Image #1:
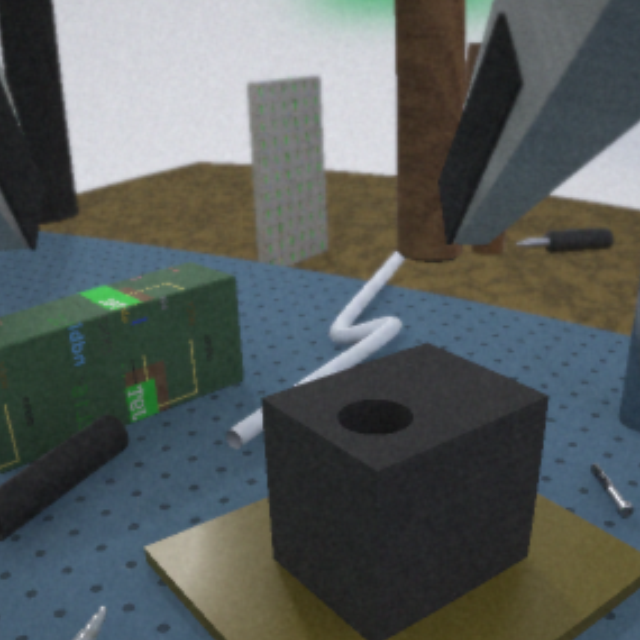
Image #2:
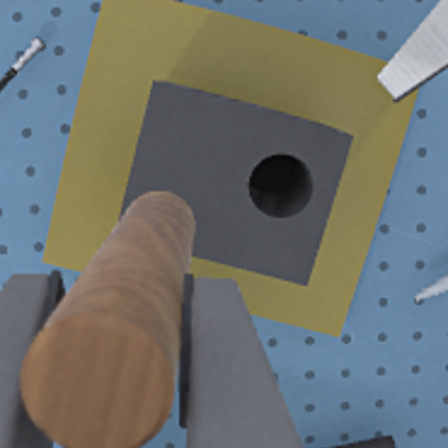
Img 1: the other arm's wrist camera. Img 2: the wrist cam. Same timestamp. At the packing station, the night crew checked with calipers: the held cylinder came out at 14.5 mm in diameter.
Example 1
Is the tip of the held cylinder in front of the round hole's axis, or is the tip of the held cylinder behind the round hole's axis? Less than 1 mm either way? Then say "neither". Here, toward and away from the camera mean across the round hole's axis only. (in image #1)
Behind

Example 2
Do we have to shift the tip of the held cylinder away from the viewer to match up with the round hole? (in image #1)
No

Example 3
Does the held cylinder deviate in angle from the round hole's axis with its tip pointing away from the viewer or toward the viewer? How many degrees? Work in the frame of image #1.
0.6° away
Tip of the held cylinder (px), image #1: (429, 254)
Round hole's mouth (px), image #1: (375, 416)
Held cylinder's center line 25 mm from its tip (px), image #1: (431, 141)
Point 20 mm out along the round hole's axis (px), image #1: (374, 324)
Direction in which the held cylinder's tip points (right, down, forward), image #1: [0.05, 0.87, 0.50]
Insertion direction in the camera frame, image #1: [0.06, 0.87, 0.48]
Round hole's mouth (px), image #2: (281, 186)
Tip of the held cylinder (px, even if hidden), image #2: (159, 225)
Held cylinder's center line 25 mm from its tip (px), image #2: (149, 251)
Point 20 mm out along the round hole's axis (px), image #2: (289, 199)
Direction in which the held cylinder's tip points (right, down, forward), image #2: [0.00, -0.35, 0.94]
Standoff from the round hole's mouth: 27.2 mm
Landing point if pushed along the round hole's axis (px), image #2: (167, 203)
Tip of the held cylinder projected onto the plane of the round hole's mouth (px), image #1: (427, 367)

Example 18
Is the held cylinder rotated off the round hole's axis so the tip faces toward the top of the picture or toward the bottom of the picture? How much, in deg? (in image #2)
1.1° down

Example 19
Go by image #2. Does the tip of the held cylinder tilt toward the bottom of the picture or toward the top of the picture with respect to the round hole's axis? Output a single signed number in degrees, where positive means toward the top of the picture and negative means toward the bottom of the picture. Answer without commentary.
-1.1
